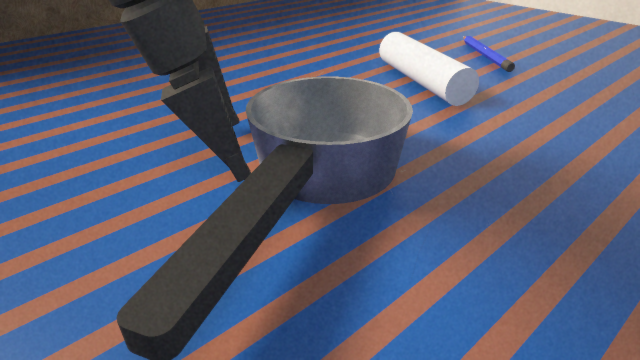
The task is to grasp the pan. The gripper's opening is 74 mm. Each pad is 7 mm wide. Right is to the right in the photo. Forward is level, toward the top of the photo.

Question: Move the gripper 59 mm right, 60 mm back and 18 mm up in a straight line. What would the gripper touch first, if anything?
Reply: The pan
